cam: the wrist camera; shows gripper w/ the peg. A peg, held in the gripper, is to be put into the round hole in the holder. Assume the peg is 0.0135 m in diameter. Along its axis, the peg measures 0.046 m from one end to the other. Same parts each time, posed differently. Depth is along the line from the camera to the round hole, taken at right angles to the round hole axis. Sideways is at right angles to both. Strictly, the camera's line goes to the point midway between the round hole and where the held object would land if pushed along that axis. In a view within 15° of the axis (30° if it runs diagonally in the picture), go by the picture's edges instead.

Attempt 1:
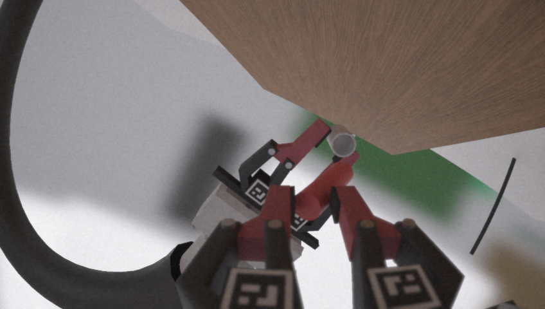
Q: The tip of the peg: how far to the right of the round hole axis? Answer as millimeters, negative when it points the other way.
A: -8.8
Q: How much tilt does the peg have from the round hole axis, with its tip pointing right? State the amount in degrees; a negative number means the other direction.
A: 25
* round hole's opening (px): (343, 145)
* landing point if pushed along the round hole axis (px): (336, 160)
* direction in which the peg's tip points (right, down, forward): [0.55, -0.26, 0.79]

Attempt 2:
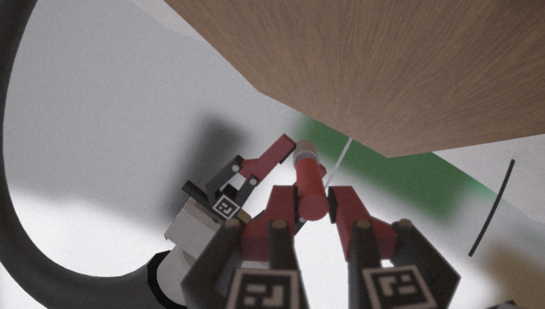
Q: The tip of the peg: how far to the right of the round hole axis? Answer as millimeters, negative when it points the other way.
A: 0.0
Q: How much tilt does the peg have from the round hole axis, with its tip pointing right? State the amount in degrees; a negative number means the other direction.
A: 0
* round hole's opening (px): (306, 162)
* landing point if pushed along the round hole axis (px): (306, 162)
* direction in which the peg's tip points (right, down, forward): [0.06, -0.32, 0.95]

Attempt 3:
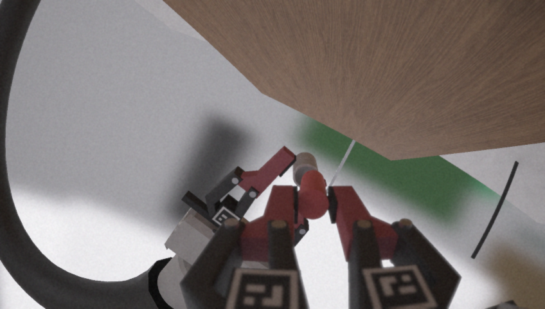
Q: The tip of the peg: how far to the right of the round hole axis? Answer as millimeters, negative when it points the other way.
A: 3.7
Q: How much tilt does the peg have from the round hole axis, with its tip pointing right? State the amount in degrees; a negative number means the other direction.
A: 2
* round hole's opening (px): (306, 176)
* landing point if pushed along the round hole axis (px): (312, 177)
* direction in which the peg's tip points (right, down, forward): [0.15, -0.12, 0.98]

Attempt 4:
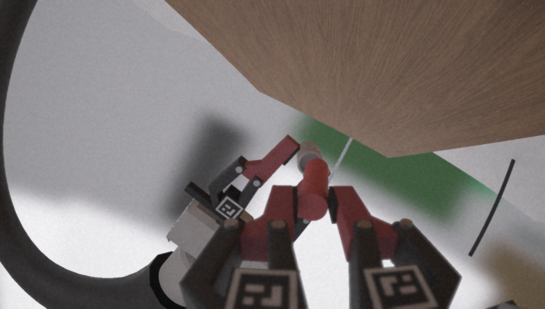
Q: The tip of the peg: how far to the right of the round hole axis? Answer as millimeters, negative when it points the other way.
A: 3.1
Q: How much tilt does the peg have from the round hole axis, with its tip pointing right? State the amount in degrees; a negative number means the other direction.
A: 8
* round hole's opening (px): (310, 164)
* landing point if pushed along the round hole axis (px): (315, 163)
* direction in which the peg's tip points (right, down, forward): [0.20, -0.31, 0.93]
